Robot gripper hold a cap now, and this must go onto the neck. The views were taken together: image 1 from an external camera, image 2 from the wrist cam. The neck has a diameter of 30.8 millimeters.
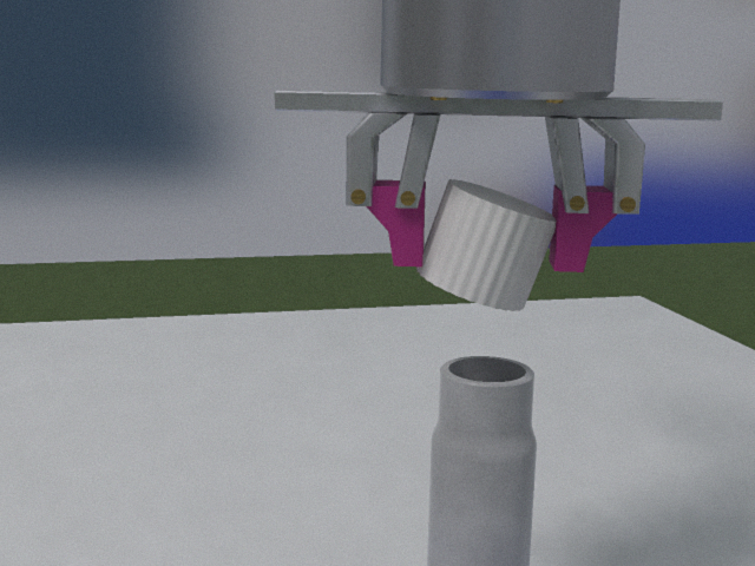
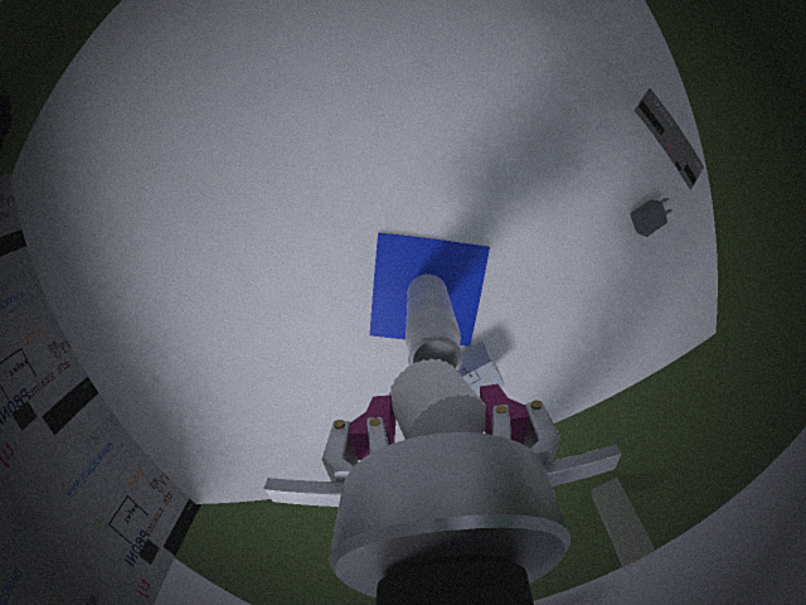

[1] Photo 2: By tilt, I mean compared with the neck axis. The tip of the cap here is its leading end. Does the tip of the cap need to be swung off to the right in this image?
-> Yes.
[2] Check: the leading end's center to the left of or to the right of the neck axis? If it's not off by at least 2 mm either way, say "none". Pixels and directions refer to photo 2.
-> Left
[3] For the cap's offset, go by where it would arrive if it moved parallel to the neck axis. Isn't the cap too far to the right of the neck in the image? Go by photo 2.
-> No
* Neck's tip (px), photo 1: (487, 369)
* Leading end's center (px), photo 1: (470, 287)
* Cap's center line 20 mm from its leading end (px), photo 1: (492, 229)
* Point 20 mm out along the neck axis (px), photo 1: (489, 310)
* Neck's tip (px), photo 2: (435, 360)
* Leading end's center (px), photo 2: (425, 391)
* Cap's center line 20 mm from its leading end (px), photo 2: (440, 416)
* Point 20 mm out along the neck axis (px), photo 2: (438, 381)
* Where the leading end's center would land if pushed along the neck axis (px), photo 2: (423, 362)
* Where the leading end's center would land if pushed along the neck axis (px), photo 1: (466, 369)
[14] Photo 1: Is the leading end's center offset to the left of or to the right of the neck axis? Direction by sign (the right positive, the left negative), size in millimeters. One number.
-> -6.6
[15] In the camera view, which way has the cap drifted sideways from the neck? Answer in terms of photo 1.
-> To the left
